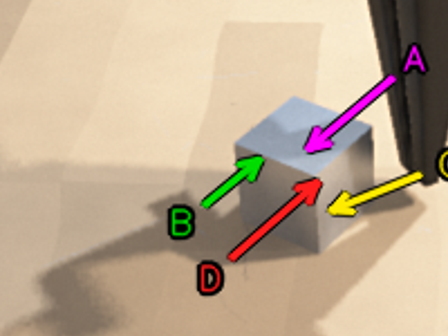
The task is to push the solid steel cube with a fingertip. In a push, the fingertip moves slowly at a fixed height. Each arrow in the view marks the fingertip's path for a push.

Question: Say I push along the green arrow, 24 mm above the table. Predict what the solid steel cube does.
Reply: It slides, and turns clockwise by about 25° (seen from above).

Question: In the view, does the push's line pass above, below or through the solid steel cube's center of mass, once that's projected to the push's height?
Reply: Above it

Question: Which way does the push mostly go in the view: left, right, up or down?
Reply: right

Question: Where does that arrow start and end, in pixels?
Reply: From (205, 204) to (259, 160)
